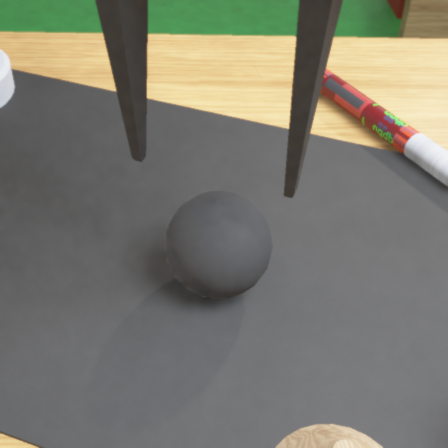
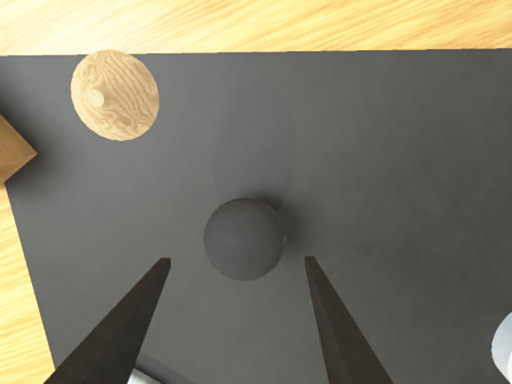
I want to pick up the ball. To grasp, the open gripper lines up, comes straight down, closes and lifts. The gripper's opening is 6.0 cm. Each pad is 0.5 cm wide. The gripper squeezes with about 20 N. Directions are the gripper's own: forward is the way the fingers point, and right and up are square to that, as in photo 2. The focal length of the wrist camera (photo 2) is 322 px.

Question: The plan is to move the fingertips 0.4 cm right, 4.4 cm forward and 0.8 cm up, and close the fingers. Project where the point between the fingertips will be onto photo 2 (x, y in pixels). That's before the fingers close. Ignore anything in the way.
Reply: [248, 207]

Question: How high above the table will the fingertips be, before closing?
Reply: 2.9 cm

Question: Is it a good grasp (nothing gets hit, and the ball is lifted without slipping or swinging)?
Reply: No

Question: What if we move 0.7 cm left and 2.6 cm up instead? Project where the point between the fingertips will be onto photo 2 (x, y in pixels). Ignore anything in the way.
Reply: [218, 206]

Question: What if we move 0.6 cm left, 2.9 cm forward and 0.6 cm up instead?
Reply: [229, 222]

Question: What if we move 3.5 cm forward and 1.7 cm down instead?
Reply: [242, 254]

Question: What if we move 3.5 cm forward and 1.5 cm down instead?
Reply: [242, 251]

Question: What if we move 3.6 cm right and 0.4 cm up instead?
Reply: [318, 252]

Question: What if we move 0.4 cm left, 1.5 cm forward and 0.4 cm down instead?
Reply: [231, 251]

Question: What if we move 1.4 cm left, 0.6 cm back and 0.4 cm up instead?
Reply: [202, 260]

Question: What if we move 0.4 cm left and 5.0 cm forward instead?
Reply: [236, 216]
